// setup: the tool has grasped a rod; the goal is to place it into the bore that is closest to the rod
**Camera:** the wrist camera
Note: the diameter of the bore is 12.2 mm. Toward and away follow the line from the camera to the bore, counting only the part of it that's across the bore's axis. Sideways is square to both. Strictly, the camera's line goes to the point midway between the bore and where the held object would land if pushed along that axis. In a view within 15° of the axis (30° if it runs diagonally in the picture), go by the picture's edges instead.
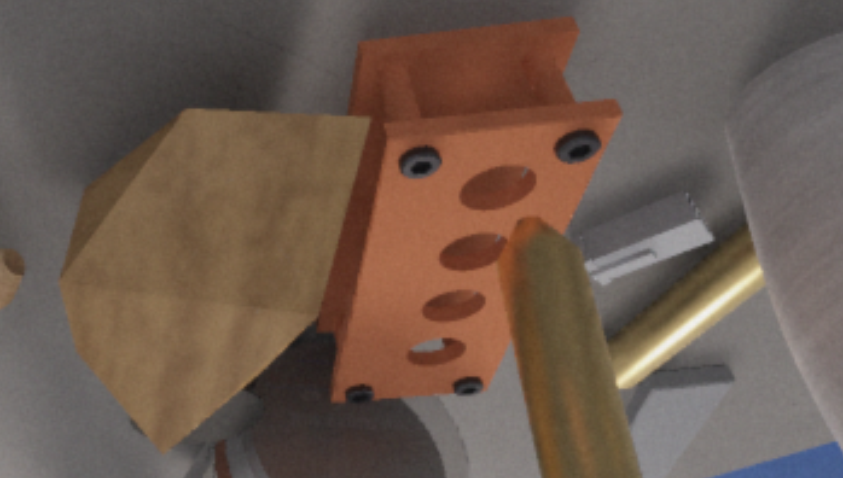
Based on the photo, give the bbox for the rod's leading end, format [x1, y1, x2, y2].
[516, 215, 541, 228]

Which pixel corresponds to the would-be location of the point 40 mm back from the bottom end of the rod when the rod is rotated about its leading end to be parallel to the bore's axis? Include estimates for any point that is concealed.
(622, 457)

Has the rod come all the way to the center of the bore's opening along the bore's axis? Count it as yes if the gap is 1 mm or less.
No

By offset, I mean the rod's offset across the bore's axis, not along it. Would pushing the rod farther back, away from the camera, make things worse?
No

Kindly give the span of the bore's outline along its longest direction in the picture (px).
80 px

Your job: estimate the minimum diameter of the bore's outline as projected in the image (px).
41 px

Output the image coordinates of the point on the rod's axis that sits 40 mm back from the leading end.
(587, 465)

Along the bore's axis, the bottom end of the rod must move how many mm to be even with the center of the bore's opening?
10 mm

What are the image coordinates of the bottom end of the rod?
(528, 222)

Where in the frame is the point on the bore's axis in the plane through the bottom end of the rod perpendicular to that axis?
(516, 237)

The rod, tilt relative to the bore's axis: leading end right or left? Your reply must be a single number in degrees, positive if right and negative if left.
+6

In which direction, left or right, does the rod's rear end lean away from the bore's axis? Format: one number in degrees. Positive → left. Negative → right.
+6

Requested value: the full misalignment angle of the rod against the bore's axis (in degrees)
6°

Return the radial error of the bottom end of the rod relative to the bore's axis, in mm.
4 mm
